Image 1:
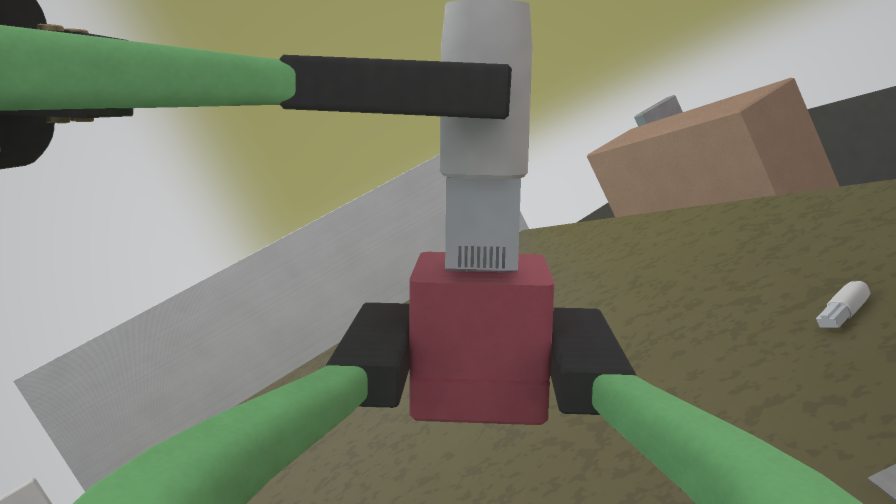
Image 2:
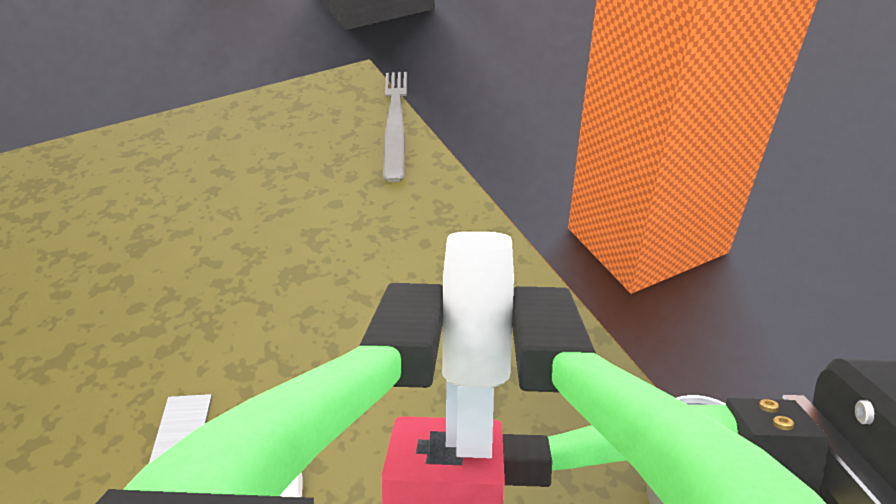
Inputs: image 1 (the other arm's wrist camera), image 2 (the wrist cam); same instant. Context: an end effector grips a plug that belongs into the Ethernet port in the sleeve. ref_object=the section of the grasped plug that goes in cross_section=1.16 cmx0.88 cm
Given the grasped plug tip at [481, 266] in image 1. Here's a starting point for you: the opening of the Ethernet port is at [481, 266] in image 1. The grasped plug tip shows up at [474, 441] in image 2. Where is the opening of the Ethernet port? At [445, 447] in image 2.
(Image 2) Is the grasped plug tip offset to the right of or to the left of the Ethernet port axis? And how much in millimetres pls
Right, 5.6 mm
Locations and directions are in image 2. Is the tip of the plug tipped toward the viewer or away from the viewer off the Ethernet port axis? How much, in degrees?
0°
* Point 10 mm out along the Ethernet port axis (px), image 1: [483, 209]
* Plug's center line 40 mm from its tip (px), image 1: [487, 10]
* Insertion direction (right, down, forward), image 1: [-0.01, 0.98, 0.21]
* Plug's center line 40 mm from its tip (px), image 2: [479, 244]
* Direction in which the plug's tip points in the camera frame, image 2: [-0.01, 0.96, 0.26]
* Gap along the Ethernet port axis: 1.5 mm
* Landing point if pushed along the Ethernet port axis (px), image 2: [474, 448]
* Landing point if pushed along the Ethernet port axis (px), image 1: [481, 275]
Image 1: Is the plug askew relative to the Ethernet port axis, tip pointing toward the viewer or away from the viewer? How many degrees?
0°
